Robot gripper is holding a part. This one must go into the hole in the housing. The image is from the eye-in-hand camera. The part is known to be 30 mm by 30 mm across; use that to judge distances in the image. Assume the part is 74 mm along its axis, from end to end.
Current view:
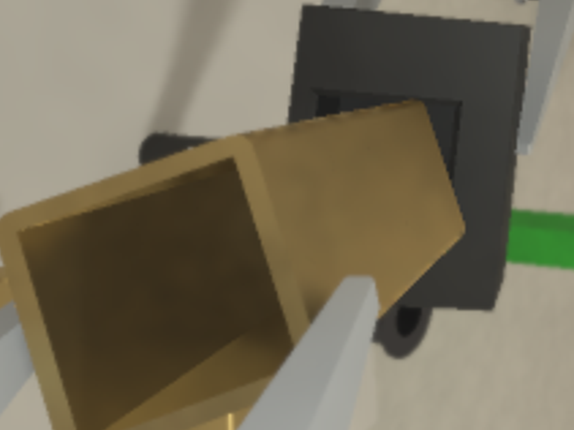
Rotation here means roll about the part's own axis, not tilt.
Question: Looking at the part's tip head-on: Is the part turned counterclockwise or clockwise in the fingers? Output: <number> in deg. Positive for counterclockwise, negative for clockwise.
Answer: -19
